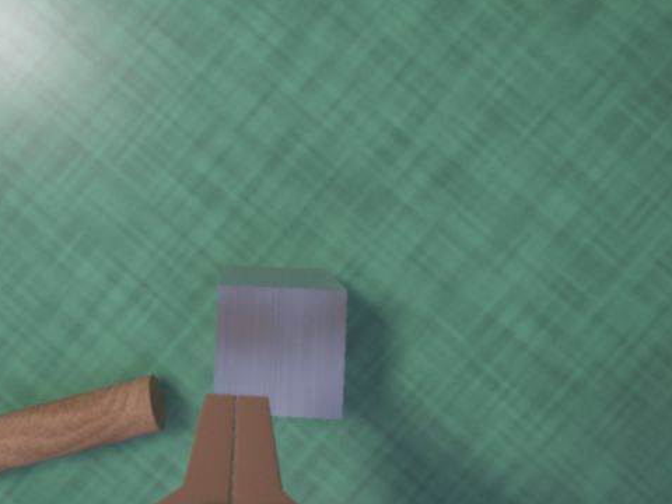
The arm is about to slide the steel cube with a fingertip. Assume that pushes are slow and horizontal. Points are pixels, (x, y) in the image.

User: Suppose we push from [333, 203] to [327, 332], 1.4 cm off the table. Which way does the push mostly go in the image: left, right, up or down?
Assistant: down

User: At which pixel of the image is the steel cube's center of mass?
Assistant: [276, 333]

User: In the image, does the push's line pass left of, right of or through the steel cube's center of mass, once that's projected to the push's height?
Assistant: Right of it

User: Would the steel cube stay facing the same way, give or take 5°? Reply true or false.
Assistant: false
